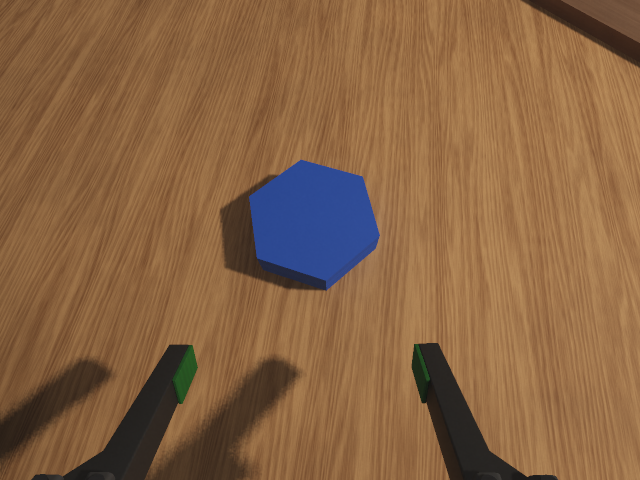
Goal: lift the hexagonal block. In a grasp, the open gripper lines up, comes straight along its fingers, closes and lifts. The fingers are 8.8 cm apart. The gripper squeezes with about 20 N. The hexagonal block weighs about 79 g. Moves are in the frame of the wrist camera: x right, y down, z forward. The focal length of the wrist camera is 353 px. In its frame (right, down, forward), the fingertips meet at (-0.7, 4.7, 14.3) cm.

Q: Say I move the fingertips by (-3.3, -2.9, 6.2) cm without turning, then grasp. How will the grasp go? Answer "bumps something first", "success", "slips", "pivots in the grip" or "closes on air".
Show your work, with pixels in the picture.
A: Open fingertips: (177, 271) and (328, 269)
Their height above the table: 1.1 cm
Way in: a finger hits the hexagonal block at (328, 278).
Answer: bumps something first

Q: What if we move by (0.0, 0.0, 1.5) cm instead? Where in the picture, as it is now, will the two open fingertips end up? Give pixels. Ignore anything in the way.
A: (207, 345) and (403, 344)

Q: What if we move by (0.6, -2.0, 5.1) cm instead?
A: (238, 289) and (399, 287)

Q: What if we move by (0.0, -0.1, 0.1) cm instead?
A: (196, 351) and (411, 350)

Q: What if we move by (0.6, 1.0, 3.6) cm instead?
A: (232, 351) and (405, 351)

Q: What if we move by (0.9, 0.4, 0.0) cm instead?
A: (218, 366) and (435, 365)

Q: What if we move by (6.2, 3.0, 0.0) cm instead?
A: (347, 430) and (565, 430)

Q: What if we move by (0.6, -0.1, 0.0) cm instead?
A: (211, 353) and (428, 352)
